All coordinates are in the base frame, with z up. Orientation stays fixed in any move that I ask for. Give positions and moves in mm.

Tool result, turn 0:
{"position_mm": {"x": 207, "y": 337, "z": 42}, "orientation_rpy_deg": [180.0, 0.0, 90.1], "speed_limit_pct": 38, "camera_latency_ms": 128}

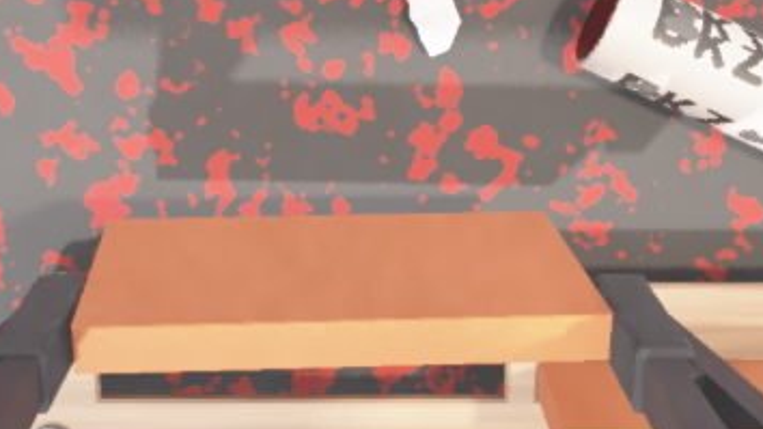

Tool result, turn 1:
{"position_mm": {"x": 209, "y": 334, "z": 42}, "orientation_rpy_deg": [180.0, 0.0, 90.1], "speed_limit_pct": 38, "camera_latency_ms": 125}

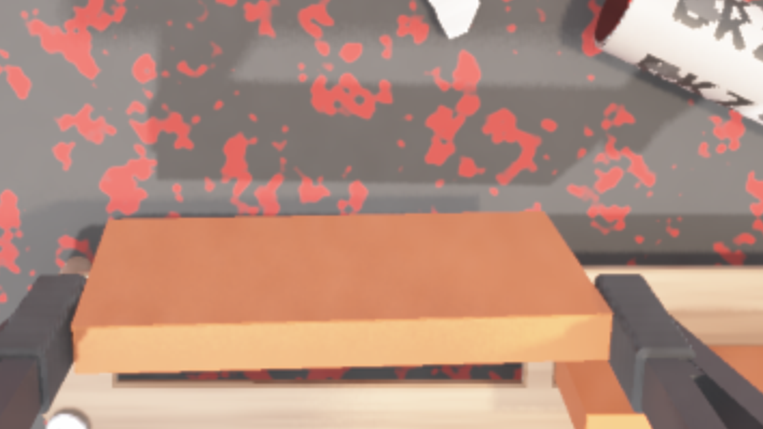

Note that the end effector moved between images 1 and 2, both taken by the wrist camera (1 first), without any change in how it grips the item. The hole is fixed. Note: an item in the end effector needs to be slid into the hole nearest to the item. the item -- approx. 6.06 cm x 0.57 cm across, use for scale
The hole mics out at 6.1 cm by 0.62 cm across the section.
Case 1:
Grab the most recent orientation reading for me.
[180.0, 0.0, 90.1]
